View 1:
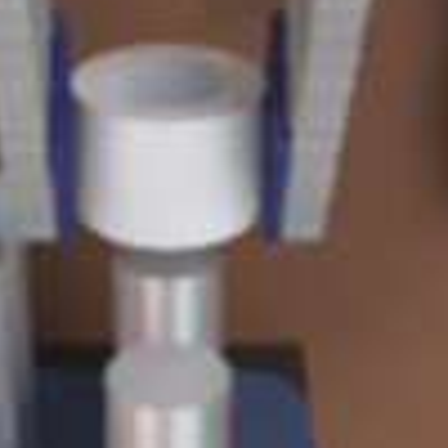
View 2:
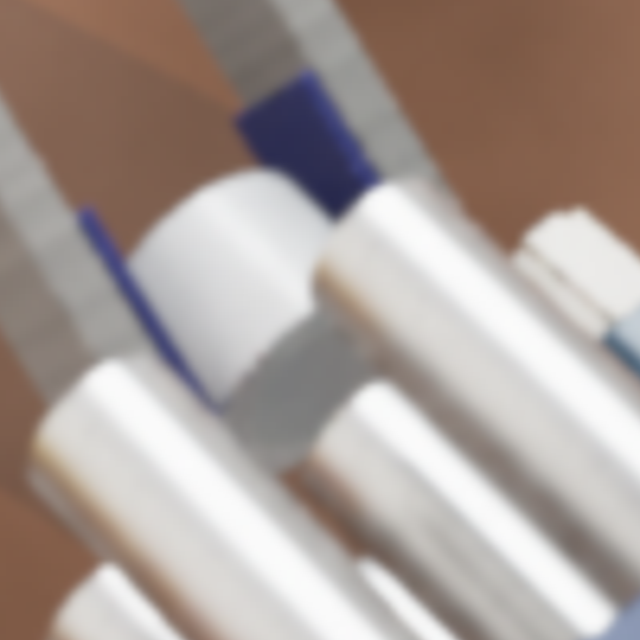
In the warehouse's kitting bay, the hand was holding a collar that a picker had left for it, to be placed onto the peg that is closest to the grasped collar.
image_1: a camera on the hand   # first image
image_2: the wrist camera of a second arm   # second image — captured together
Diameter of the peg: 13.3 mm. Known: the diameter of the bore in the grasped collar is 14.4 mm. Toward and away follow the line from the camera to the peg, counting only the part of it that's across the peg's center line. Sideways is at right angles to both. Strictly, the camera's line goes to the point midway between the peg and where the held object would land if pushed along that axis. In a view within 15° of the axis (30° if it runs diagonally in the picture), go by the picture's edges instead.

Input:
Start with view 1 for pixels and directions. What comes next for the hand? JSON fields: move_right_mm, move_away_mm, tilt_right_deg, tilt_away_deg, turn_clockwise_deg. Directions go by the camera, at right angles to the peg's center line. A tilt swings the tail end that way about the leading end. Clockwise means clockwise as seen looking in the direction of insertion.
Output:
{"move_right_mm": 0.1, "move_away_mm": 0.4, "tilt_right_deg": 0, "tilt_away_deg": 0, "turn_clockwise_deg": 0}
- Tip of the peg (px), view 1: (168, 252)
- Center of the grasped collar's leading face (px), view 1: (167, 203)
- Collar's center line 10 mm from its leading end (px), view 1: (168, 125)
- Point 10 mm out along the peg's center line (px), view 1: (168, 177)
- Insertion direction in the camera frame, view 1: [0.01, 0.82, 0.57]
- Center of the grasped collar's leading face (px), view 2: (312, 386)
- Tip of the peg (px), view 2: (363, 439)
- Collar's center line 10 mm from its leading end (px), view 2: (239, 312)
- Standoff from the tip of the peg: 6.7 mm
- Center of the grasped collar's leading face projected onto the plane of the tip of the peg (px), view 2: (363, 437)
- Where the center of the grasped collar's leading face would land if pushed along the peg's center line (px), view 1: (167, 253)
